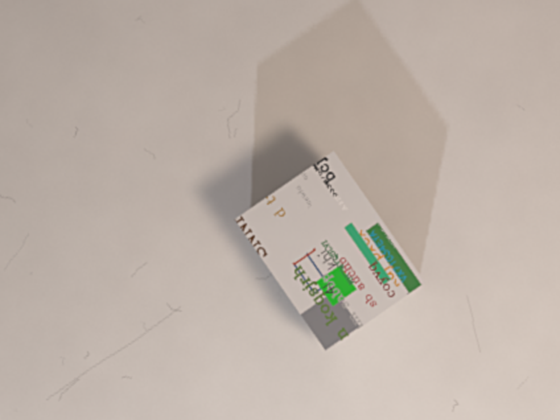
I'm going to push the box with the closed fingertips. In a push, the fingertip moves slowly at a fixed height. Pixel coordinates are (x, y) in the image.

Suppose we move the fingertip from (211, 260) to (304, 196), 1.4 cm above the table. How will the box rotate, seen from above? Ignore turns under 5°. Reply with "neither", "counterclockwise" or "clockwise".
clockwise
